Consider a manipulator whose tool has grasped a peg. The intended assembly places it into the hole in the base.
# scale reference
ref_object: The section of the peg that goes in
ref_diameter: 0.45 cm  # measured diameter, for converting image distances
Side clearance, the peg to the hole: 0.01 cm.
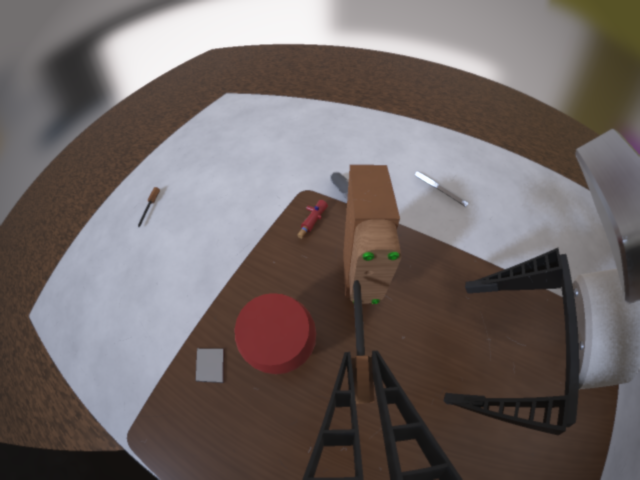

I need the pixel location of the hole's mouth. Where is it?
(368, 272)

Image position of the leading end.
(356, 281)

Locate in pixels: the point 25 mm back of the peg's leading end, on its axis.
(359, 321)

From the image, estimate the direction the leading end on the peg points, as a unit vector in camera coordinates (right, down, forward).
[-0.01, -0.82, 0.57]

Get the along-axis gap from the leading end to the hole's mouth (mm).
5.0

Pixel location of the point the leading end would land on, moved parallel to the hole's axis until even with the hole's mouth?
(356, 273)

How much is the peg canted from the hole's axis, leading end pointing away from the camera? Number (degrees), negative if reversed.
0
